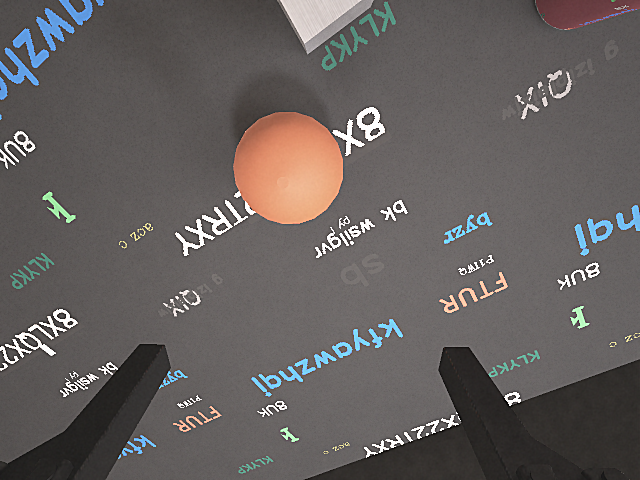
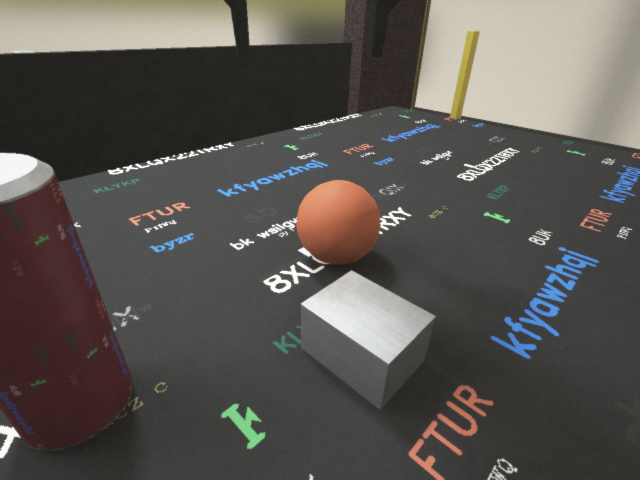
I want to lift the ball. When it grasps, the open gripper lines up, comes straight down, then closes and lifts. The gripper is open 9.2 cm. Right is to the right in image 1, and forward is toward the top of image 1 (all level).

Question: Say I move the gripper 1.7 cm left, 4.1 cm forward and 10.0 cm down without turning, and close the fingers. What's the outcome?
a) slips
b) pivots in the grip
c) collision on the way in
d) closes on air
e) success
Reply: a
